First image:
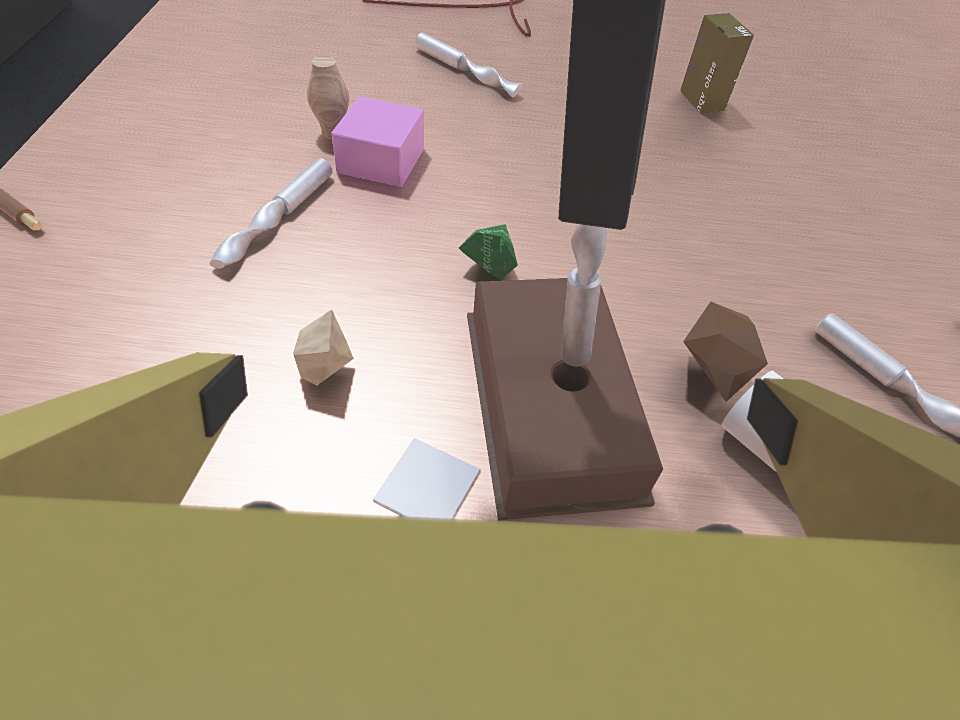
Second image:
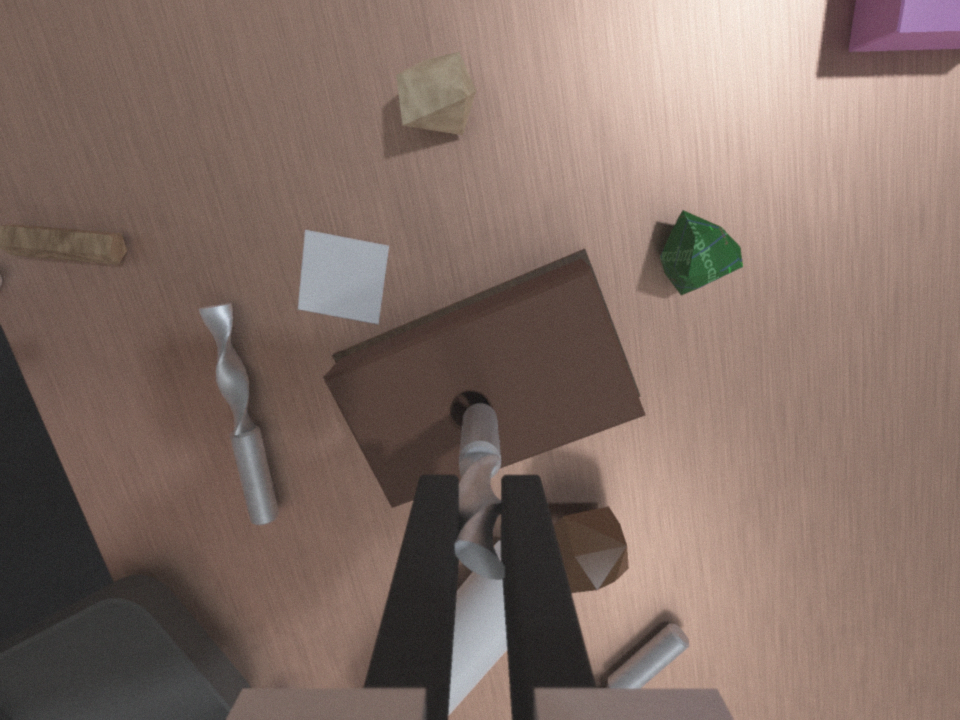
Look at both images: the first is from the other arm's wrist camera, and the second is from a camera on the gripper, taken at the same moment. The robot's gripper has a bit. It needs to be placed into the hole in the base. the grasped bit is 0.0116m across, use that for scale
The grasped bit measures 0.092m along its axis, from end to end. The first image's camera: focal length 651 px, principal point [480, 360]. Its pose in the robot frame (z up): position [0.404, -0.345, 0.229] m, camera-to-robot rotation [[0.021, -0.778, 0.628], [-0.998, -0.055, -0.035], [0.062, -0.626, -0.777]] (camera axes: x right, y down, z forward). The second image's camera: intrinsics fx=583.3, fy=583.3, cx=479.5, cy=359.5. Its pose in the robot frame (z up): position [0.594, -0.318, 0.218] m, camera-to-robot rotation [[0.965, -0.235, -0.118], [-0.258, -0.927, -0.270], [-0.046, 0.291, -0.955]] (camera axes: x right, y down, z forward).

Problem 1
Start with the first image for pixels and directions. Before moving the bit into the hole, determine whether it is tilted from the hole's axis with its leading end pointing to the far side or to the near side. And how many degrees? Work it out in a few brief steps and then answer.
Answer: If it were straight, the bit would be seen about 41° from end-on
It's seen about 44° from end-on
Its rear end leans 44 - 41 = 3° to the far side, so its leading end points to the near side
=> Near side, 3°
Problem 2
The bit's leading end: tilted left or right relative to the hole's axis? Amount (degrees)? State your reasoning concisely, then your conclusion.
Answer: Leading end at [575, 357]
50 mm back along its center line: [587, 255]
If it were straight, that would be at [602, 262]
The difference has a component of 16.6 px left
At about 3.02 px/mm, that's 16.6 / 3.02 = 5.5 mm
Its rear end leans asin(5.5 / 50) = 6° that way, so its leading end points right
=> Right, 6°
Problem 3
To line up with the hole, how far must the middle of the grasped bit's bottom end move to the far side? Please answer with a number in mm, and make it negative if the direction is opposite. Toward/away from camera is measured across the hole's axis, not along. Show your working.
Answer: The first image: leading end at [575, 357], hole at [570, 375]
The second image: leading end at [480, 419], hole at [470, 411]
Let g be the gap along the axis, d the offset away from the first image's camera, and s the offset to the right in the first image
s ≈ -0.1 mm
In the first image it looks 7.2 mm out along the axis: 0.63 g + 0.78 d = 7.2
In the second image it looks 3.7 mm across the axis (right is positive): 0.99 d + 0.14 s = 3.7
Solving: g = 6.8 mm, d = 3.8 mm
=> -3.8
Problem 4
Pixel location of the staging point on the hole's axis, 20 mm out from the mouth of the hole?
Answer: [580, 342]
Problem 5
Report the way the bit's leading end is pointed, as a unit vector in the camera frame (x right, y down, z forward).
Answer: [0.03, 0.68, 0.73]
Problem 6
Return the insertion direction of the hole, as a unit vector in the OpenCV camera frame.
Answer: [-0.06, 0.63, 0.78]
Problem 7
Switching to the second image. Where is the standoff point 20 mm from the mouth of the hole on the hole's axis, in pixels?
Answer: [466, 434]
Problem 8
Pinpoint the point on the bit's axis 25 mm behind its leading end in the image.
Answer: [480, 442]
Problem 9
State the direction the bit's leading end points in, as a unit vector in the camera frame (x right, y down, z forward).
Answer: [0.00, -0.19, 0.98]
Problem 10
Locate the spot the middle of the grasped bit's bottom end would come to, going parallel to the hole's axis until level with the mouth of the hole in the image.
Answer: [480, 411]
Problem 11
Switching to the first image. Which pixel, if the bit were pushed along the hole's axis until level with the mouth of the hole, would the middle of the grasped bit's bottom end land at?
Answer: [572, 368]
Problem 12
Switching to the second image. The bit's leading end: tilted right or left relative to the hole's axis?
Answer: Left
